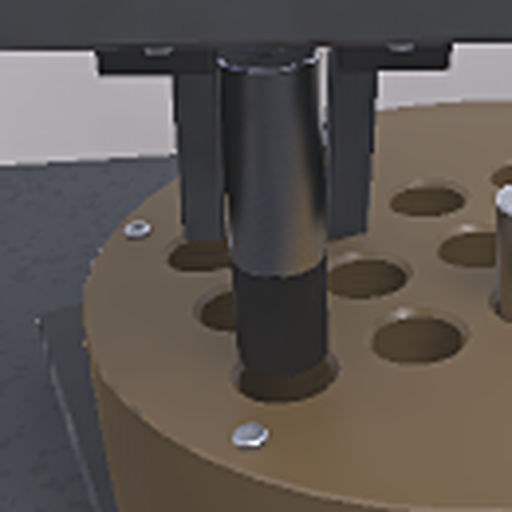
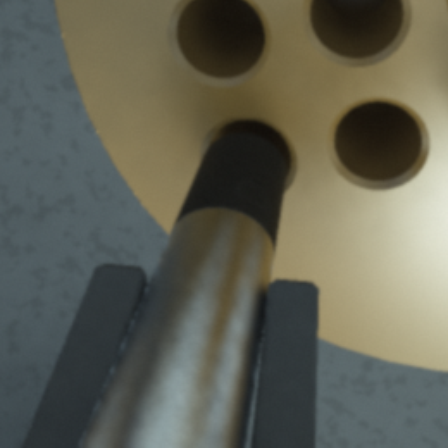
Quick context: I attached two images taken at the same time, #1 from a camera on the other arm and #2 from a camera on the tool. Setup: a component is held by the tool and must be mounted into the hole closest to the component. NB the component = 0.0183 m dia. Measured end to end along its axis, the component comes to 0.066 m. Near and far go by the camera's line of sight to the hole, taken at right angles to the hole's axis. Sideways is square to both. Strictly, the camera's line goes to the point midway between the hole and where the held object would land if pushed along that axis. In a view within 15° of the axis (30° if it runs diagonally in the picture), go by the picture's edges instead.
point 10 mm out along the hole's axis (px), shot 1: (280, 328)
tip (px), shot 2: (244, 169)
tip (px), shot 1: (283, 349)
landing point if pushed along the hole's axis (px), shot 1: (285, 368)
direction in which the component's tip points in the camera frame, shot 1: [0.01, 0.86, 0.51]
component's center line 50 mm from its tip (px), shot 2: (174, 414)
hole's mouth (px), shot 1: (285, 371)
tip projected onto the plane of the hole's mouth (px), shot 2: (248, 158)
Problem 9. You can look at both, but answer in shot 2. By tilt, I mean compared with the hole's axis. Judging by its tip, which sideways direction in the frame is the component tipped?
Left
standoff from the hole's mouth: 4.7 mm
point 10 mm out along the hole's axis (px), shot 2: (238, 186)
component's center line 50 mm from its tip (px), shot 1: (271, 126)
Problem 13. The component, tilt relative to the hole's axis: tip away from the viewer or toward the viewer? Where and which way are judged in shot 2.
toward
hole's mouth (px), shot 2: (248, 161)
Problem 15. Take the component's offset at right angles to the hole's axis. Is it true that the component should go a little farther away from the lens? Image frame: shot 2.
Yes
